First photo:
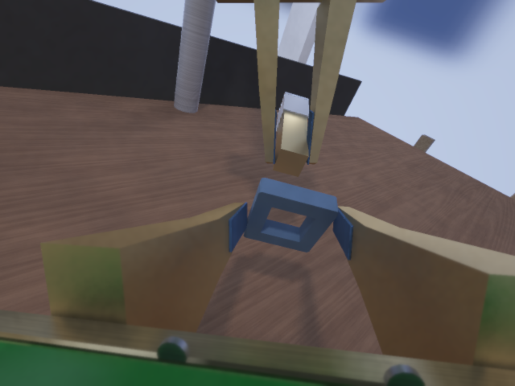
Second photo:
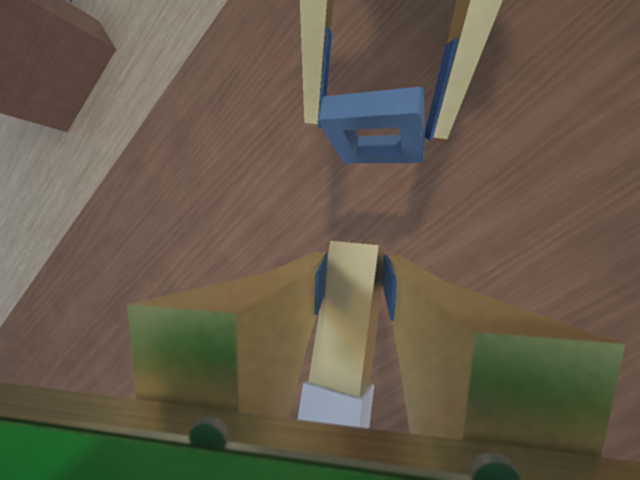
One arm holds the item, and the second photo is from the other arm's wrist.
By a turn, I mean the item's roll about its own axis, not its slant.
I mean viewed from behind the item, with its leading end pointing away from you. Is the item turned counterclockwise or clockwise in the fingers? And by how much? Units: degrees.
Clockwise, 18 degrees
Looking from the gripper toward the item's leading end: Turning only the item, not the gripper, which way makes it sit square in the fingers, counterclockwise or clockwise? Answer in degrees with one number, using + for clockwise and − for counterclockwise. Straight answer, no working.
-18
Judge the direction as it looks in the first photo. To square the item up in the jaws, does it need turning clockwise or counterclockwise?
Counterclockwise
